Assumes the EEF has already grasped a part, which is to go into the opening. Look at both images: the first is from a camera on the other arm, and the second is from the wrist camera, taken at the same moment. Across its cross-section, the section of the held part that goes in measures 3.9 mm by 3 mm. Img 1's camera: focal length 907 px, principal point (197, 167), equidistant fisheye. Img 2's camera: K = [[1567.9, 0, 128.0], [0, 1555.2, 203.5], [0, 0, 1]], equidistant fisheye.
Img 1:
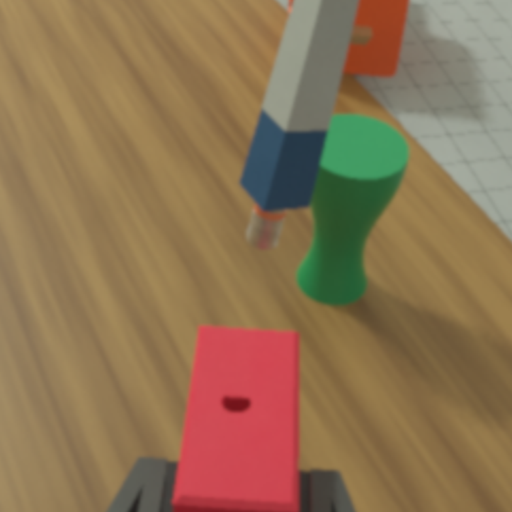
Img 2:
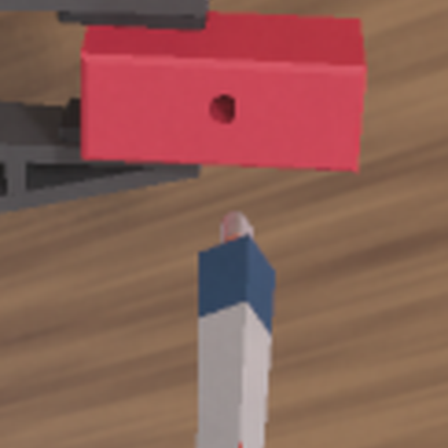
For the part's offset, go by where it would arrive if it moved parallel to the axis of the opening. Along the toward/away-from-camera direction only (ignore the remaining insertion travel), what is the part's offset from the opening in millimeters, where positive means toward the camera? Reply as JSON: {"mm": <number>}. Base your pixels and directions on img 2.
{"mm": -1.8}
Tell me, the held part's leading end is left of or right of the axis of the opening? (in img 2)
right
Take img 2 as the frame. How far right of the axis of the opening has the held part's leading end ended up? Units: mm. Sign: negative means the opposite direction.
2.3
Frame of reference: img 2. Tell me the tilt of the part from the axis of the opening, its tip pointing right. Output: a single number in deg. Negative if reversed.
0
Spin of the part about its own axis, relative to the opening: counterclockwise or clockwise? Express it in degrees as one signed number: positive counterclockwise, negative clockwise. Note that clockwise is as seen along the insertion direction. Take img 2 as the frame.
30
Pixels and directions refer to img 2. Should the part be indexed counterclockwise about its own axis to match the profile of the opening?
no
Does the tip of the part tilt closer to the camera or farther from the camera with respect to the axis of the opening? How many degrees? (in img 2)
closer, 10°
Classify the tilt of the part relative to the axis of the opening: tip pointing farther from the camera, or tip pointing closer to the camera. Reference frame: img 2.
closer
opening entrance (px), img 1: (236, 402)
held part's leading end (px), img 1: (261, 241)
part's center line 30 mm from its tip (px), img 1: (323, 12)
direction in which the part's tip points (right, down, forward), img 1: [-0.19, 0.86, 0.47]
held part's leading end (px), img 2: (238, 223)
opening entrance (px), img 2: (224, 109)
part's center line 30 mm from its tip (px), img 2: (231, 420)
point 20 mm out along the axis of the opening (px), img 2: (219, 187)
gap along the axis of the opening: 24.9 mm
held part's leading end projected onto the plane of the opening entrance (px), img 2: (242, 122)
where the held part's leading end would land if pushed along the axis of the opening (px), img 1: (250, 392)
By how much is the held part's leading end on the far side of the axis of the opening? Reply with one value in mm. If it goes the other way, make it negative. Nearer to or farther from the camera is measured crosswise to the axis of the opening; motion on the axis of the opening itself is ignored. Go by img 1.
2.3
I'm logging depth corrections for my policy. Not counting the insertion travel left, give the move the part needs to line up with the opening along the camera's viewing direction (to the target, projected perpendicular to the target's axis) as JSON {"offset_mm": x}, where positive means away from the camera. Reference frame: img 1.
{"offset_mm": -2.3}
